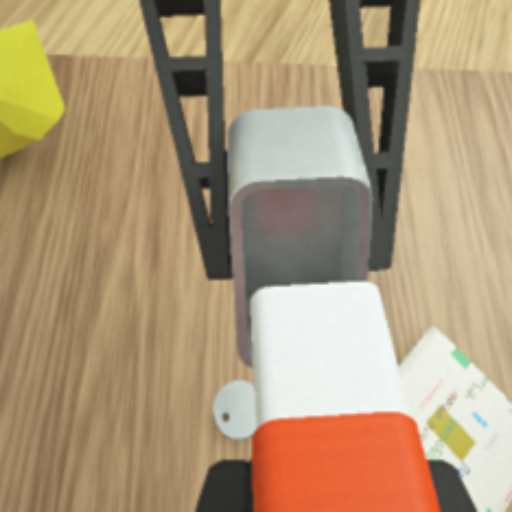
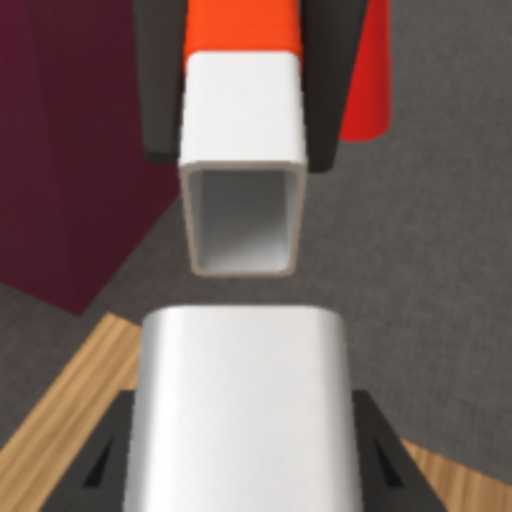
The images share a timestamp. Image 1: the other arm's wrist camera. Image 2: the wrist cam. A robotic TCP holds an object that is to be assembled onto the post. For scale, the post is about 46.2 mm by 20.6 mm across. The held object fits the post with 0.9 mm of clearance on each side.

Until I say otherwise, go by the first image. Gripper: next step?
It's lined up and straight, so slide it straight on.
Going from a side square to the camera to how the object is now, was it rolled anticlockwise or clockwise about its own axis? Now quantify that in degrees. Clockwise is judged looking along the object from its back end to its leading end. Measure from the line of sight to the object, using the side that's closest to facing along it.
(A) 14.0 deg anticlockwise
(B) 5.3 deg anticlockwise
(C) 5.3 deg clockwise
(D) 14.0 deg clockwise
B
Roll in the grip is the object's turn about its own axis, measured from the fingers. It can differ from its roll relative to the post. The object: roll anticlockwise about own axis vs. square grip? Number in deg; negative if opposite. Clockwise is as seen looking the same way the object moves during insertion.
0.0
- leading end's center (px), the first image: (301, 281)
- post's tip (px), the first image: (313, 381)
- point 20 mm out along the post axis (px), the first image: (301, 286)
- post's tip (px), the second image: (243, 226)
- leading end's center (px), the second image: (243, 366)
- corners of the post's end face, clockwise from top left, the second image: (177, 160), (308, 160), (293, 276), (192, 276)
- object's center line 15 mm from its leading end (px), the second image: (243, 496)
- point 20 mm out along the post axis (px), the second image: (243, 356)
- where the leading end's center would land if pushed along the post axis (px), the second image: (243, 226)
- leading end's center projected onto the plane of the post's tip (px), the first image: (313, 381)
